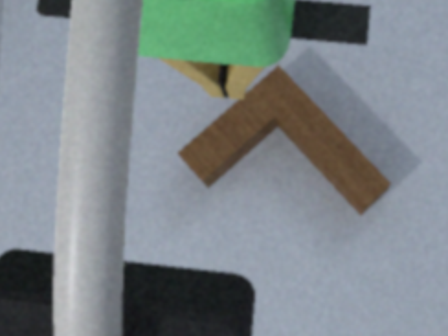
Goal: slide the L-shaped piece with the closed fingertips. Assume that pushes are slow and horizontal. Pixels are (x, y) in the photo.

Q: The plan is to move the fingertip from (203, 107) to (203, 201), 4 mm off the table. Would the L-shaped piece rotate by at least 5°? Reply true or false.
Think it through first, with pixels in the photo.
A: In the photo, it goes mostly down.
The center of mass is at (286, 140).
The push's line passes left of the center of mass.
Pushing down, left of the center of mass, turns it counterclockwise.
Answer: true
